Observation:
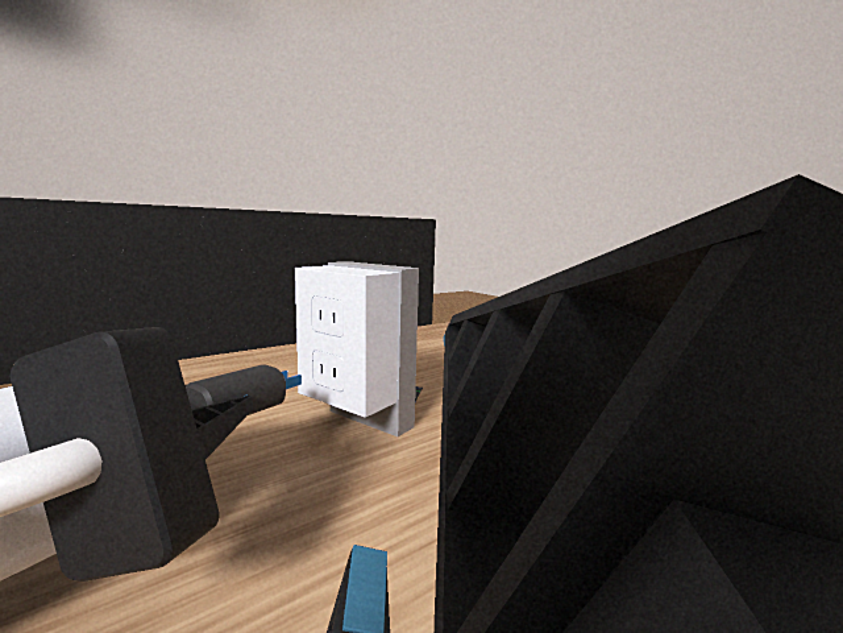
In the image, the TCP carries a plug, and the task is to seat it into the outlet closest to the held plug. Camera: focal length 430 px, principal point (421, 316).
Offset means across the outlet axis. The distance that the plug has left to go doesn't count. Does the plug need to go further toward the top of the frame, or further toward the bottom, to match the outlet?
Further toward the bottom
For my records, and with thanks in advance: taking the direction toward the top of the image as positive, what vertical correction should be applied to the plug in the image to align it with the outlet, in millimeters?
-2.7 mm
